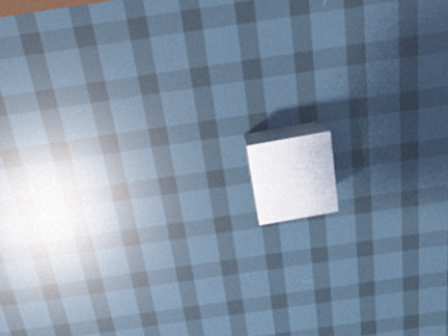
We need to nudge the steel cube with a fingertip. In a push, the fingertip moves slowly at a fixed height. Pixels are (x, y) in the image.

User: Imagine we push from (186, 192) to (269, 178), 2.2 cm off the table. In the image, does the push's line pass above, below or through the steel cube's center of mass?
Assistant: Through it

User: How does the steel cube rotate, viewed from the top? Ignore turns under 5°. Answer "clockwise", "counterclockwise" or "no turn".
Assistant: no turn
